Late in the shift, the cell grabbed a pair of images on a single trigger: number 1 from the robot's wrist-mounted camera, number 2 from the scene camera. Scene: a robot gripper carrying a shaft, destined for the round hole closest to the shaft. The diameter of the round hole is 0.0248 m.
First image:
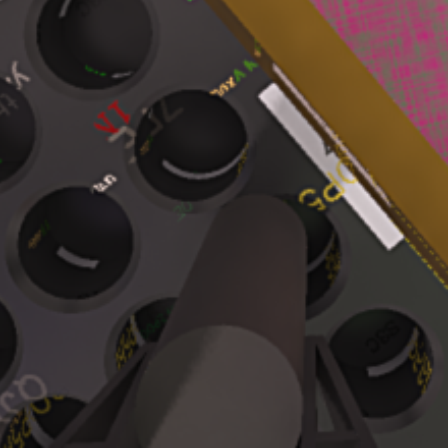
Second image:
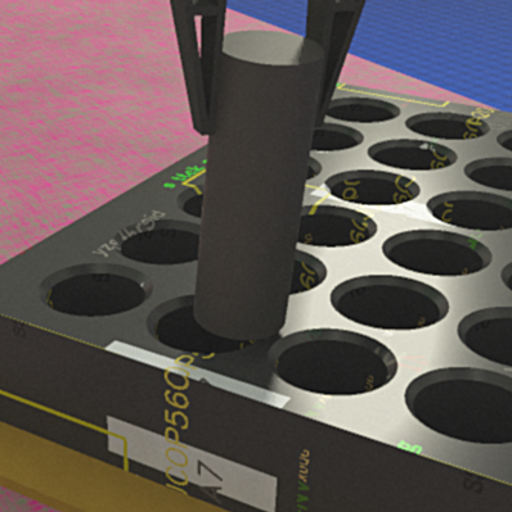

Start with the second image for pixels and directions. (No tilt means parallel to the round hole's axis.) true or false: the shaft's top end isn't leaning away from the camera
true
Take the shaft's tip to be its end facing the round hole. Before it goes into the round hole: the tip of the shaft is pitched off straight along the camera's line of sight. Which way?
Away from the lens
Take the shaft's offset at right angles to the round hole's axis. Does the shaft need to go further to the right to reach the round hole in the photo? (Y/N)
N
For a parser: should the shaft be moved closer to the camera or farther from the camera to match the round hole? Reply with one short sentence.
It should be moved farther from the camera.
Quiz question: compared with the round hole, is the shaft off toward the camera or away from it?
Toward it
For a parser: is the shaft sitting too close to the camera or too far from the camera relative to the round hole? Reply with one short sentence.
It is too close to the camera.
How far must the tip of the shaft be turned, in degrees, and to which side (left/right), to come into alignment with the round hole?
4 degrees, right
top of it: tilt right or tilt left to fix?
left
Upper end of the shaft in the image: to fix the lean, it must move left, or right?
left
